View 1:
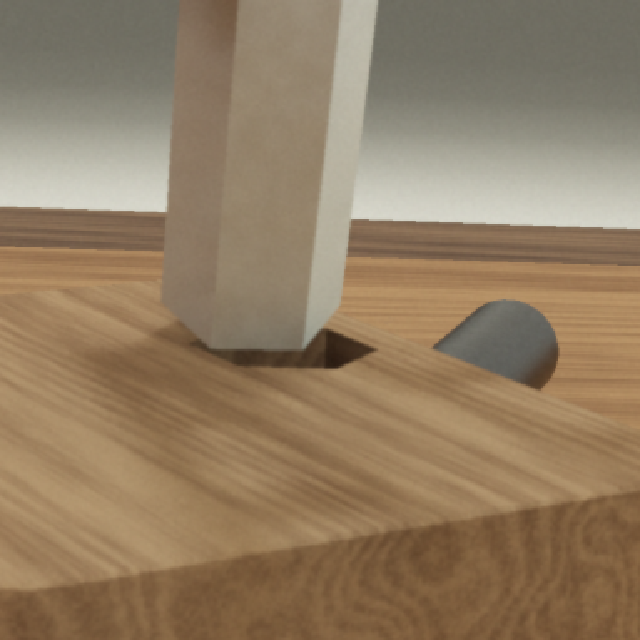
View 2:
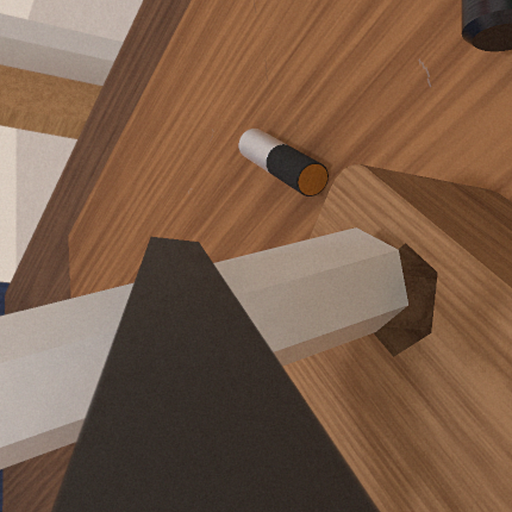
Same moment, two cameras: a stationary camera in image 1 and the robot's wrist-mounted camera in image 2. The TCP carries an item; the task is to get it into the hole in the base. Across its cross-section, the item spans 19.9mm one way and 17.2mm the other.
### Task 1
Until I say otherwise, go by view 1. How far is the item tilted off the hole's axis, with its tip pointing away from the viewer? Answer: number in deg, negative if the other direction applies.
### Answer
21
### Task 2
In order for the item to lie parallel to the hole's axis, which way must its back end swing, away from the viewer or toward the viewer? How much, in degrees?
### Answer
21° away
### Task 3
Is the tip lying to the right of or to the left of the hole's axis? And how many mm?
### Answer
3.8 mm left
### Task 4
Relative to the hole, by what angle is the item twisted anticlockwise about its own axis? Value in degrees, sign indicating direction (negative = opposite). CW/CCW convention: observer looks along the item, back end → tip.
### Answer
4
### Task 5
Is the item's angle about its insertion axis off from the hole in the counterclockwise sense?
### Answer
Yes.
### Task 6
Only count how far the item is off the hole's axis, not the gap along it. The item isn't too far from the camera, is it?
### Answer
Yes, it is.
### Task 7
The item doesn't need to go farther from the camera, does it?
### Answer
No, it doesn't.
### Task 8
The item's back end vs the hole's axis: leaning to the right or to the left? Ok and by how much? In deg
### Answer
3° right
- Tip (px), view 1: (250, 303)
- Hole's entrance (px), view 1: (283, 346)
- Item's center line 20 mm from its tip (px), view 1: (265, 146)
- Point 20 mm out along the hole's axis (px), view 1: (292, 162)
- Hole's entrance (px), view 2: (399, 300)
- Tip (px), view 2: (366, 280)
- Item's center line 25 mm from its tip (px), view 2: (266, 310)
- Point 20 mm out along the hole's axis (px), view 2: (304, 288)
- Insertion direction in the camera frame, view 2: [0.92, 0.10, 0.37]
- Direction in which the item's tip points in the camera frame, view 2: [0.82, -0.21, 0.54]
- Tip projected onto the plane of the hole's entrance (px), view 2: (380, 281)
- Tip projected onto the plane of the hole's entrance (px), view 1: (249, 332)
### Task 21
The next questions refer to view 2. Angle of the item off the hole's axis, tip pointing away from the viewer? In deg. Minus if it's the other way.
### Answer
13
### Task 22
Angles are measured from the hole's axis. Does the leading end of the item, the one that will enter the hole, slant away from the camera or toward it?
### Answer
away
